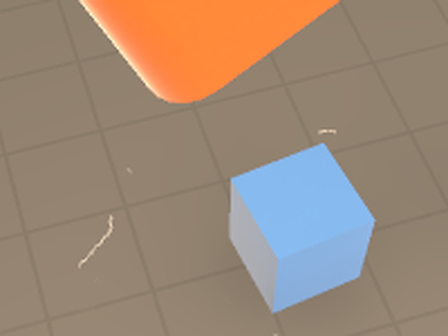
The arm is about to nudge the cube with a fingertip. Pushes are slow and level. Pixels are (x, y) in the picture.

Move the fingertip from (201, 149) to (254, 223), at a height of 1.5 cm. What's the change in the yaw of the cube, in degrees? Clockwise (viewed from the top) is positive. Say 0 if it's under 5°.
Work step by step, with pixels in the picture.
In the picture, it goes mostly down.
The center of mass is at (297, 229). Projected to the push's height, it's at (298, 222).
The push's line passes left of the center of mass.
Pushing down, left of the center of mass, turns it counterclockwise.
Answer: -40
